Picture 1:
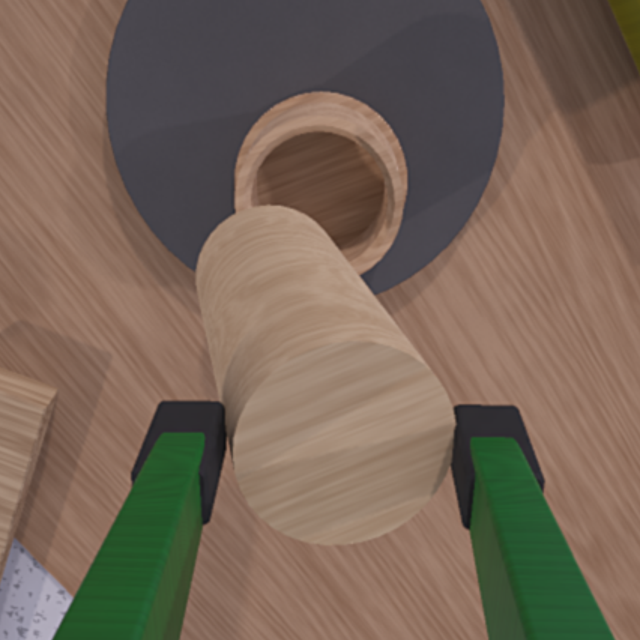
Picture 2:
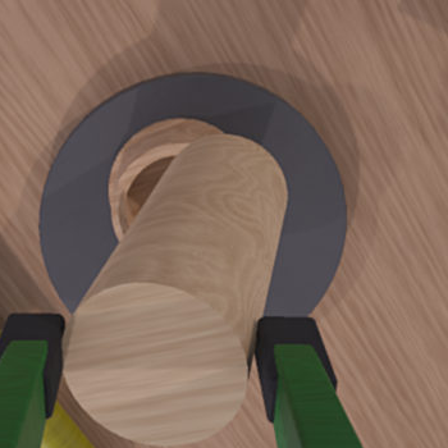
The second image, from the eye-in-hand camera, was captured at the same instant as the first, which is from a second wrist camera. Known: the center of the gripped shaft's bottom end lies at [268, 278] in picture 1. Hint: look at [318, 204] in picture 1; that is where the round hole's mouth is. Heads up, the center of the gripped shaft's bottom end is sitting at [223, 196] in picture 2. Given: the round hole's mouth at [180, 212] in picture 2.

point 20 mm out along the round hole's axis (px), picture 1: [316, 228]
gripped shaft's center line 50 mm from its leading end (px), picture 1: [307, 362]
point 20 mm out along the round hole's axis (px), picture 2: [181, 237]
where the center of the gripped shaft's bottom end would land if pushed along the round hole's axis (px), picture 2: [219, 174]
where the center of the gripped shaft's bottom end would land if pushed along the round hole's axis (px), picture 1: [274, 250]
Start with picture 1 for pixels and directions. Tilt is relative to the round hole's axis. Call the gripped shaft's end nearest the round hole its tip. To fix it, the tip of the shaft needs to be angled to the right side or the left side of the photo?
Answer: It needs to be angled to the right side.
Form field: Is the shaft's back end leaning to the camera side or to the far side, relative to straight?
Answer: The back end leans 4° to the camera side.
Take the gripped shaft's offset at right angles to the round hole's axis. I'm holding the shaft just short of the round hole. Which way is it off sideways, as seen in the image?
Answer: Left.
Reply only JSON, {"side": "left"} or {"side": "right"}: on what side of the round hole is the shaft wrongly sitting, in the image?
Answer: {"side": "left"}
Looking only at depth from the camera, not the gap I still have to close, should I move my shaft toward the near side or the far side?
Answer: Toward the near side.
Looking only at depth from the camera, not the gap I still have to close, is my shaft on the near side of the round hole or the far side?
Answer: It's on the far side.
